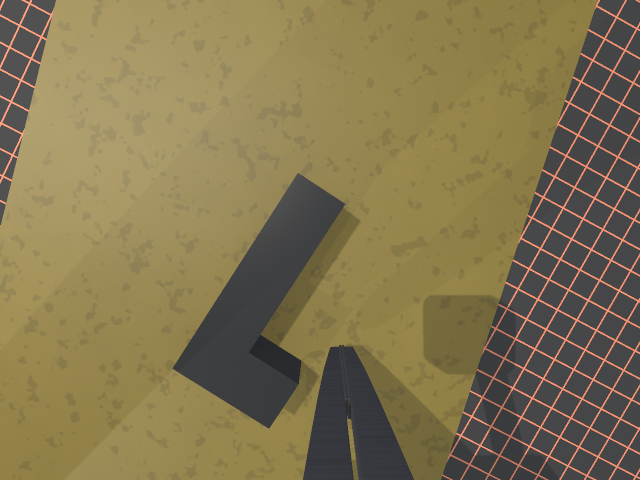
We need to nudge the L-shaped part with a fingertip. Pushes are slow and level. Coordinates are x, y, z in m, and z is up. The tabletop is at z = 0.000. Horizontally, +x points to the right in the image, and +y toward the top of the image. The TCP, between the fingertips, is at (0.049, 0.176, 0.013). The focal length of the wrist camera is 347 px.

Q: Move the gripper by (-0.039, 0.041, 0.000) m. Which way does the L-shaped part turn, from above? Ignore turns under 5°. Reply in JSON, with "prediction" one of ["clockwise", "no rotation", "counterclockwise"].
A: {"prediction": "counterclockwise"}

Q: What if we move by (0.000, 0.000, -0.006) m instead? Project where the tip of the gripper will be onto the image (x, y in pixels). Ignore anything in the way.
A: (340, 349)

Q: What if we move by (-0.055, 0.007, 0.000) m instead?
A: (228, 339)

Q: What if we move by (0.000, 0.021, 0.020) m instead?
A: (345, 324)

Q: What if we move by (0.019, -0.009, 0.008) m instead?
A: (382, 379)
